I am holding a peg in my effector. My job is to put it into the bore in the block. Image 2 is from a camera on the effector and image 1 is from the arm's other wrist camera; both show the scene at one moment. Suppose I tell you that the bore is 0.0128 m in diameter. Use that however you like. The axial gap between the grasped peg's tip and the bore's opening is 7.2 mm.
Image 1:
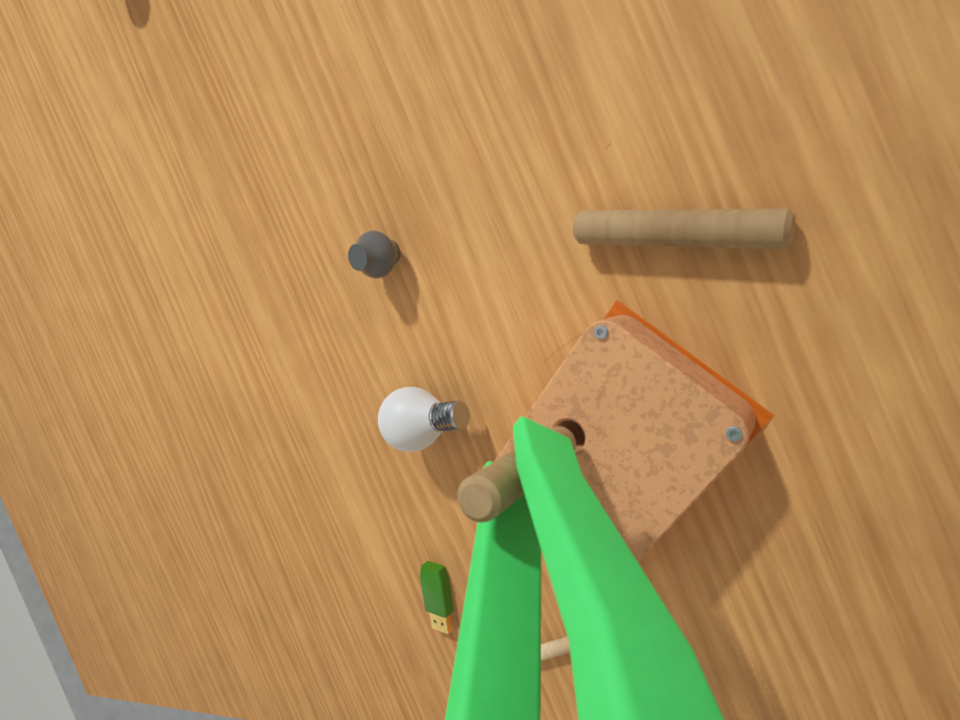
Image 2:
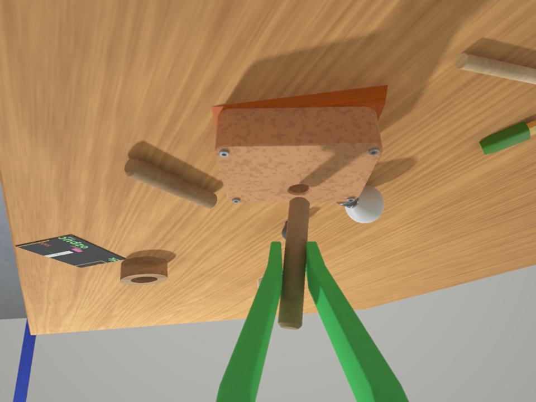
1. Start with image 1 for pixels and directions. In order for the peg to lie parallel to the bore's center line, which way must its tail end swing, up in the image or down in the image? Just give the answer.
Down
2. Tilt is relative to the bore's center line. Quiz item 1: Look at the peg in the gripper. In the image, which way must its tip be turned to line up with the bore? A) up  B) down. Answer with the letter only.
A
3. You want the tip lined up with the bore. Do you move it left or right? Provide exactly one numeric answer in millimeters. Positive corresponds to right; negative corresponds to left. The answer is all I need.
0.0
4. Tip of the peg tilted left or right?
Left
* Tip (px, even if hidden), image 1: [560, 442]
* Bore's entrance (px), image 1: [568, 437]
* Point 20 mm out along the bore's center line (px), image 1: [546, 452]
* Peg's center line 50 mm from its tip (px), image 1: [510, 477]
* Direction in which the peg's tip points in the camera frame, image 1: [0.42, -0.08, 0.90]
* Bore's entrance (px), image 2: [299, 189]
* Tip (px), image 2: [299, 200]
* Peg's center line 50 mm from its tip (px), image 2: [293, 281]
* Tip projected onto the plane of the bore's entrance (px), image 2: [299, 189]
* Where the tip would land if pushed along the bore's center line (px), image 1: [568, 437]
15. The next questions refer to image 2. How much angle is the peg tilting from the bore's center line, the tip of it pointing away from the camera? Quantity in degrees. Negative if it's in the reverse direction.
3
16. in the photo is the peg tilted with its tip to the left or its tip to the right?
right
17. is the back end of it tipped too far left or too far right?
left
